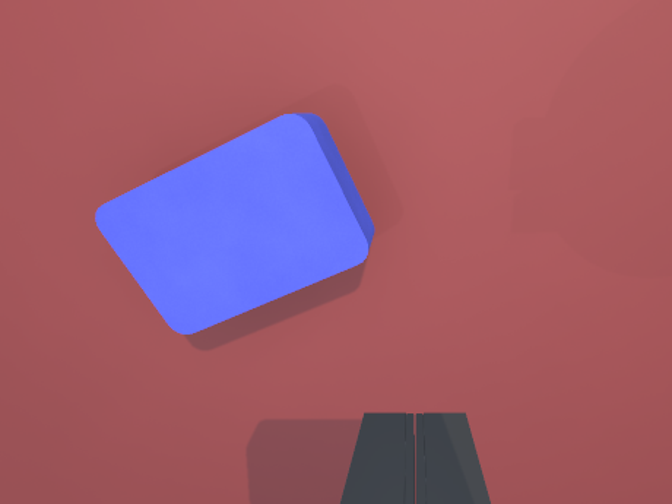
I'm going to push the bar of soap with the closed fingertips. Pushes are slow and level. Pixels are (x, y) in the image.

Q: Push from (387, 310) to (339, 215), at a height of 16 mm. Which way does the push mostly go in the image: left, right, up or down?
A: up

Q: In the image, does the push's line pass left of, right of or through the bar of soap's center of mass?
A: Right of it

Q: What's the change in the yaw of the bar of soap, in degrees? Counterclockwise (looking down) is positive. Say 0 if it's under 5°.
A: 24
